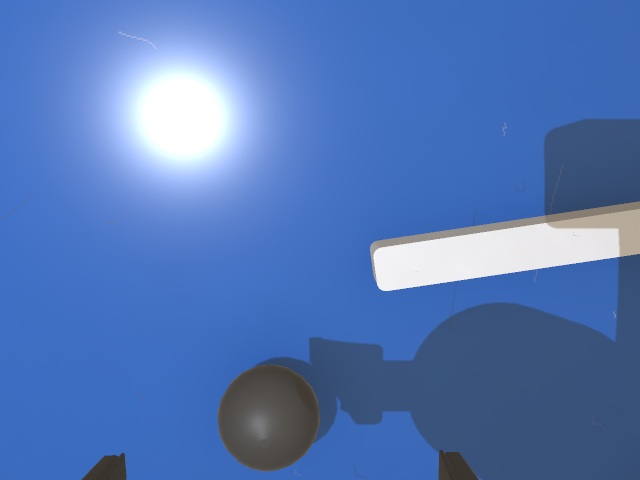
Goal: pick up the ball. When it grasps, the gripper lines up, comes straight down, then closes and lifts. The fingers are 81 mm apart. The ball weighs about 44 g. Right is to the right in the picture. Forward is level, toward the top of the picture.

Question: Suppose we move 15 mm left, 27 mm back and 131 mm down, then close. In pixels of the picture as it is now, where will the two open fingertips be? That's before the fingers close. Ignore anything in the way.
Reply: (188, 366) and (351, 365)

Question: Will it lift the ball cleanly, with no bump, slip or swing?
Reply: No.
